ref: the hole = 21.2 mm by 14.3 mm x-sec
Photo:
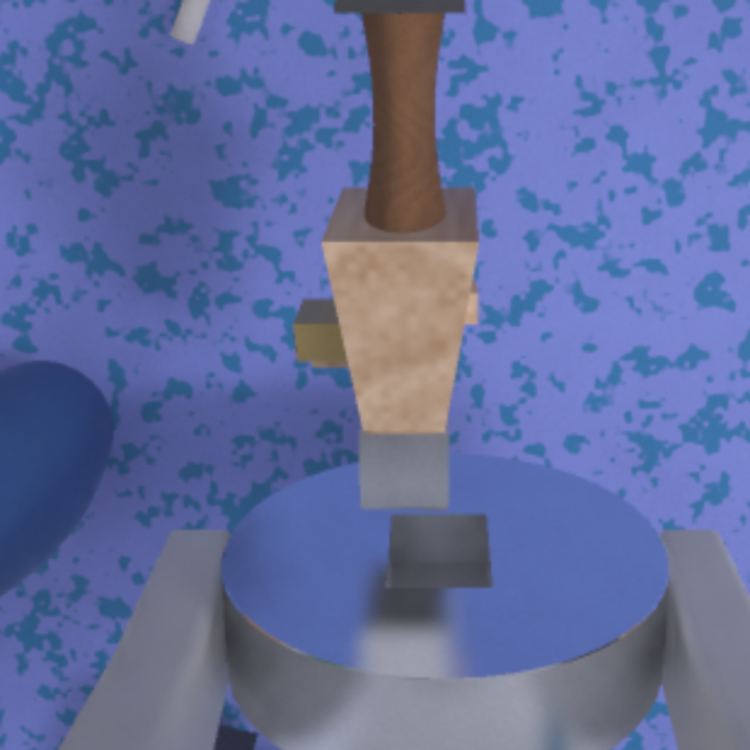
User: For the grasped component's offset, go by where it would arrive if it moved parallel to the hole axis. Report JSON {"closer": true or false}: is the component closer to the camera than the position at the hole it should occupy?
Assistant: {"closer": false}
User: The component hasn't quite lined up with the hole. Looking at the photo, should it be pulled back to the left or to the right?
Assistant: It should be pulled back to the right.
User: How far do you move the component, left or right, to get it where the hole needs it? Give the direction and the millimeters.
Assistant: 4.5 mm right
